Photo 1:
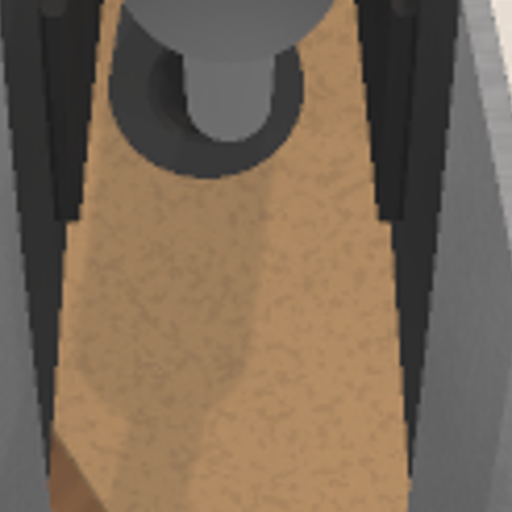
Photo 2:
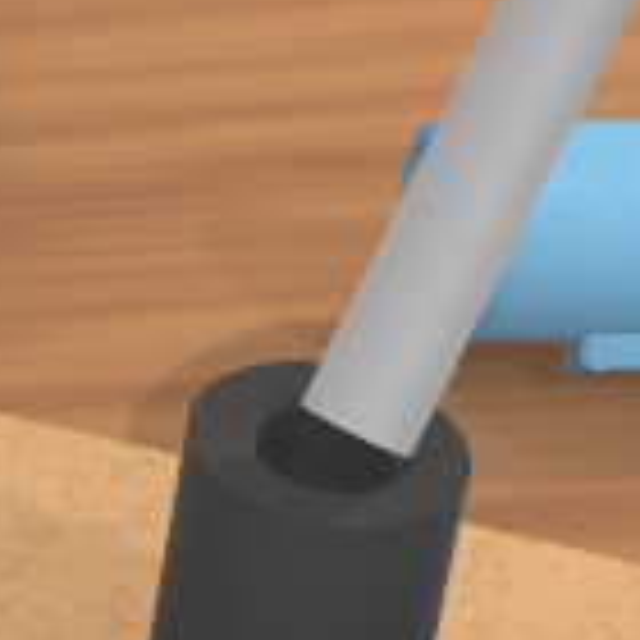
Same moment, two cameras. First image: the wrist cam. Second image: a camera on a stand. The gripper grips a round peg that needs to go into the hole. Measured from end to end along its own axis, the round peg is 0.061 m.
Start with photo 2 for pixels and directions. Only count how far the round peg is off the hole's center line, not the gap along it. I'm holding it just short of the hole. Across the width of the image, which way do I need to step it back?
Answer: To the left.
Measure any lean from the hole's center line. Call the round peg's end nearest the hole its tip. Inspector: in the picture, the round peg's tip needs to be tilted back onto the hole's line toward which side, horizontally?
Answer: Right
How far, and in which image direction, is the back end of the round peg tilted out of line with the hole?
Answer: 15° to the right
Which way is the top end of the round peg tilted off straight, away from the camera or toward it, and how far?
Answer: Away from the camera, 31 degrees
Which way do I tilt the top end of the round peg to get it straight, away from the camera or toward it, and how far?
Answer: Toward the camera, 31 degrees
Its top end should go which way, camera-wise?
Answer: Toward the camera.
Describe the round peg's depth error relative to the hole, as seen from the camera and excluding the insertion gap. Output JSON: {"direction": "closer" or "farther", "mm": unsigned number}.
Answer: {"direction": "closer", "mm": 1.5}
